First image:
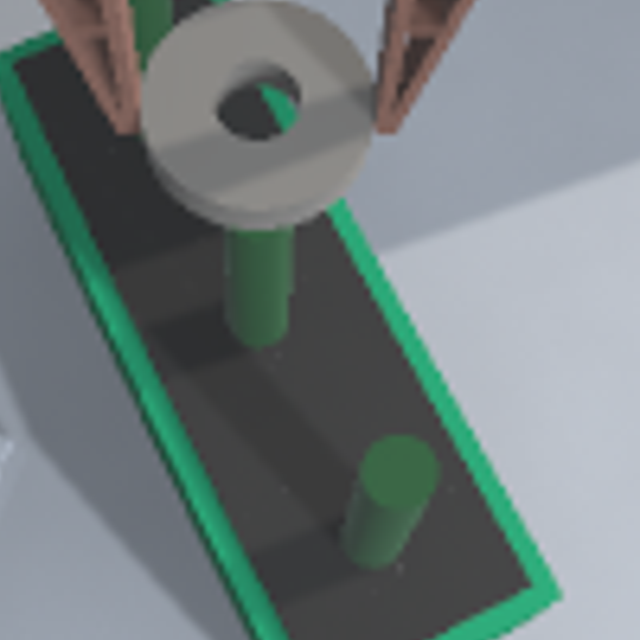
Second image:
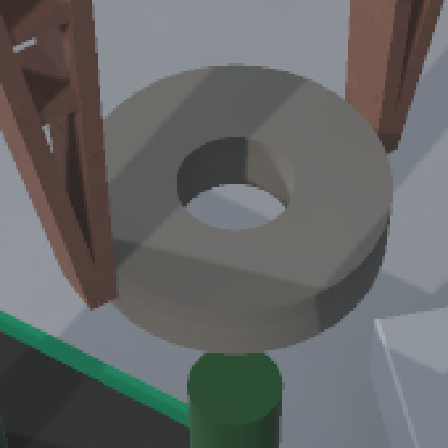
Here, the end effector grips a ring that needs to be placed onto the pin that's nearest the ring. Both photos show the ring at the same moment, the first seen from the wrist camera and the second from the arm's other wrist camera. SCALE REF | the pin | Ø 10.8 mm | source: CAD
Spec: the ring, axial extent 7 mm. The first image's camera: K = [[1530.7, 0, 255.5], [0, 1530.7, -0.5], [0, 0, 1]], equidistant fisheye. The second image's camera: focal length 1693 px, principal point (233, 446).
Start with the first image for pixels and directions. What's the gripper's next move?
It's lined up and straight, so slide it straight on.
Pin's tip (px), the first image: (257, 204)
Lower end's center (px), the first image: (257, 124)
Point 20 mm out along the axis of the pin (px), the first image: (257, 149)
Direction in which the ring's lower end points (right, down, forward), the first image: [0.00, 0.49, 0.87]
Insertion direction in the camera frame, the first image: [0.00, 0.49, 0.87]
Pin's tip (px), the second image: (235, 384)
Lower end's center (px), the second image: (235, 229)
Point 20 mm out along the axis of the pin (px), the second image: (235, 279)
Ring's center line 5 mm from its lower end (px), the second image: (235, 197)
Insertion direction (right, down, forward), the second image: [0.00, 0.51, 0.86]
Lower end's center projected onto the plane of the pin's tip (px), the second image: (234, 384)
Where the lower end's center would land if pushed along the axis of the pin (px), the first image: (258, 205)
